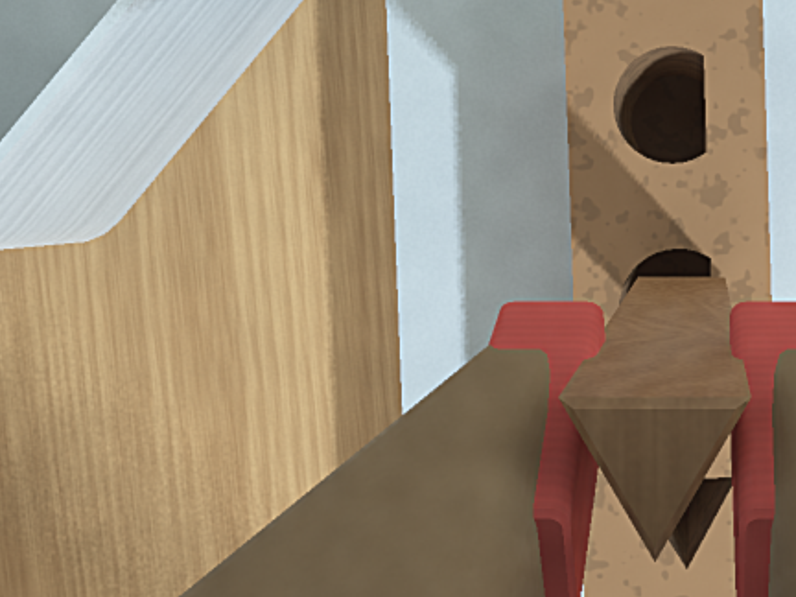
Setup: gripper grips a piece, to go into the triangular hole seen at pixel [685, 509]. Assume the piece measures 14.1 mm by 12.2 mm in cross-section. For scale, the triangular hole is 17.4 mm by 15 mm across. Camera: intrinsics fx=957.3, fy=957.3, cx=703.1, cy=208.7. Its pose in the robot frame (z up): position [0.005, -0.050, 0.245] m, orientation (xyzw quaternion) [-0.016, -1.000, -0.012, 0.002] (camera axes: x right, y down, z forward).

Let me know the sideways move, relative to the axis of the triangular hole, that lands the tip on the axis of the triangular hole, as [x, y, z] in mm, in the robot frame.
[0.5, 34.0, 0.0]
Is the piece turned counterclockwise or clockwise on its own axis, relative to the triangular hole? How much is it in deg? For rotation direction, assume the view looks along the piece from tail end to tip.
2 degrees clockwise
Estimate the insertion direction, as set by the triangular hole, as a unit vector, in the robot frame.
[0.00, 0.00, -1.00]
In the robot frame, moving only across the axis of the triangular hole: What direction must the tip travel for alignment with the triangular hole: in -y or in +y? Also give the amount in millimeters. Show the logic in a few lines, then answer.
Move right ≈ 0.5 mm, along [-1.00, 0.03, 0.00]
Move down in the image ≈ 34.0 mm, along [0.03, 1.00, 0.00]
y: 0.5 × 0.03 + 34.0 × 1.0 = 34.0 mm
=> 34.0 mm +y
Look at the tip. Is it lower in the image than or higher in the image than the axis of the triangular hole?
higher
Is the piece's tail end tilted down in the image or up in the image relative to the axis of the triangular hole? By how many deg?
0 degrees
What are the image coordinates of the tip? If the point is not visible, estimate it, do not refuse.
[681, 301]
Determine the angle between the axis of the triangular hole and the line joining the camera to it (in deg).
19
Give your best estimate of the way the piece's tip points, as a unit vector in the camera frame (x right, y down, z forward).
[0.00, -0.03, 1.00]
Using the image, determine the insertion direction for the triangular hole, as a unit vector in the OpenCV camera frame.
[0.00, -0.02, 1.00]
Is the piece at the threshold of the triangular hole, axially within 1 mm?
yes
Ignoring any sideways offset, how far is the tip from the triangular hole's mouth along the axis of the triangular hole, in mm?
0.2 mm
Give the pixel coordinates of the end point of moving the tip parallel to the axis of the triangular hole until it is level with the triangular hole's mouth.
[681, 301]
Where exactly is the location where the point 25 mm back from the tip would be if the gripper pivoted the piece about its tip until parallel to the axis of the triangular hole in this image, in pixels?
[678, 324]
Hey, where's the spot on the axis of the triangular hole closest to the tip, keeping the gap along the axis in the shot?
[685, 509]
